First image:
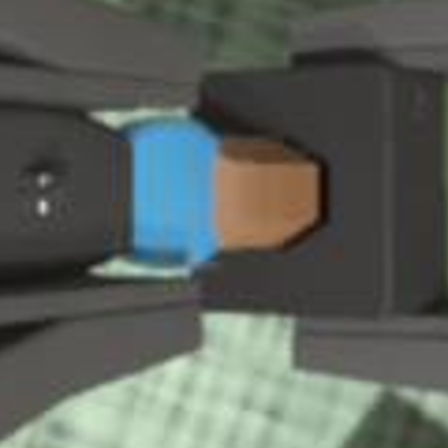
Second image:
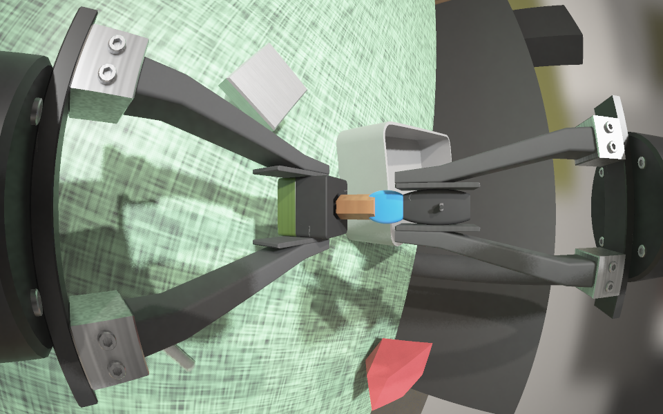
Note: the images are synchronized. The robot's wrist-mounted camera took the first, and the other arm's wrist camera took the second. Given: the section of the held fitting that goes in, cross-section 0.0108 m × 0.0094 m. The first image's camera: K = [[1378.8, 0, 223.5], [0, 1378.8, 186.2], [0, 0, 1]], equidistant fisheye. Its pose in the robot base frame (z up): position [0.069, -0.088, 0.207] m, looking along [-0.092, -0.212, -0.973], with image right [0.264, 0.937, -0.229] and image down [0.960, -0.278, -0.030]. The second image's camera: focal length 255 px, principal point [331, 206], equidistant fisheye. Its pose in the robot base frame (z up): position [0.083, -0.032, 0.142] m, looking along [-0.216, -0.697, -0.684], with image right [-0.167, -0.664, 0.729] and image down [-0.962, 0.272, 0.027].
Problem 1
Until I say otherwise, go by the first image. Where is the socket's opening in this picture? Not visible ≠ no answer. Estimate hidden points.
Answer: [284, 192]
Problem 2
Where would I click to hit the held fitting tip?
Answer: [279, 192]
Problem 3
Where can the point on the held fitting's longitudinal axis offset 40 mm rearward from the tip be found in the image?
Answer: [23, 193]
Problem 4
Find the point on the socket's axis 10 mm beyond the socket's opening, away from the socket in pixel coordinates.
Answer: [232, 192]
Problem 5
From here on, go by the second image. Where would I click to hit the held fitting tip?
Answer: [340, 207]
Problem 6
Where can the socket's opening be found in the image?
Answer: [338, 206]
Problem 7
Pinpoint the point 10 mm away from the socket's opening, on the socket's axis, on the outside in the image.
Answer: [359, 206]
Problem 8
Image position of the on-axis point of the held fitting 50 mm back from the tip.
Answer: [457, 207]
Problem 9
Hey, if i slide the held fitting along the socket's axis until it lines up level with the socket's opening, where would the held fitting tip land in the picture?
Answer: [338, 207]
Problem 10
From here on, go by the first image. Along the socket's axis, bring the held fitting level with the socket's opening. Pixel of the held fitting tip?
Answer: [284, 192]
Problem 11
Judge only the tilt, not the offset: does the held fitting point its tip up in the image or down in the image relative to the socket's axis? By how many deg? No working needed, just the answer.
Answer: 0°
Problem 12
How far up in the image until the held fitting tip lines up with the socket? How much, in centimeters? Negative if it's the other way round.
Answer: 0.00
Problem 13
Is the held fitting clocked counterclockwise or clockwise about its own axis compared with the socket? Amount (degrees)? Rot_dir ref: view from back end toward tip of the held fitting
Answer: 0°
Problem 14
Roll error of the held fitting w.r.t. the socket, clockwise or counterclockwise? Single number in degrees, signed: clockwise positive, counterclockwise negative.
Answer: 0
